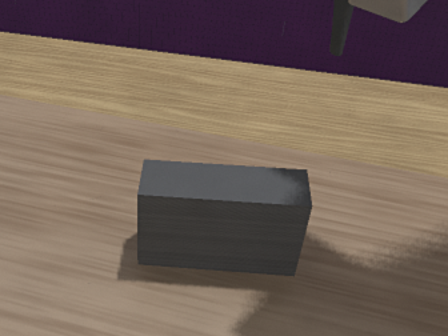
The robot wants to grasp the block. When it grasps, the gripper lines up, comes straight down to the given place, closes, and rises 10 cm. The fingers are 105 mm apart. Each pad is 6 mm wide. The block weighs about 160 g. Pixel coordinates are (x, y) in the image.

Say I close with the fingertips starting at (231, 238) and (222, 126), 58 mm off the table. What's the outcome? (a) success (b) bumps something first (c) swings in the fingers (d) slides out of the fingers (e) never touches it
e
